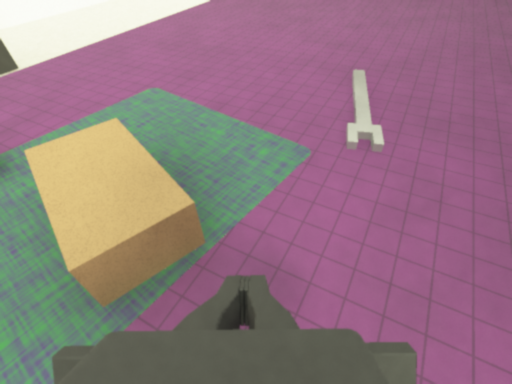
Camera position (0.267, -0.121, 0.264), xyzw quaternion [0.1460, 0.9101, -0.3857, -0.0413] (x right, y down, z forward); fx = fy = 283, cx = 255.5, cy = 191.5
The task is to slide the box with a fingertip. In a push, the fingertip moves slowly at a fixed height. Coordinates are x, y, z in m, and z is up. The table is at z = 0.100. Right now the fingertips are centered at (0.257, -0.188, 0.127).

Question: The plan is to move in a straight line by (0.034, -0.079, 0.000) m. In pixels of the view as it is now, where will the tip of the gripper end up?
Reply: (166, 200)

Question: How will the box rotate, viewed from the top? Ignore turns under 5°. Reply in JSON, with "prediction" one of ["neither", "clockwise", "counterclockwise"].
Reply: {"prediction": "counterclockwise"}
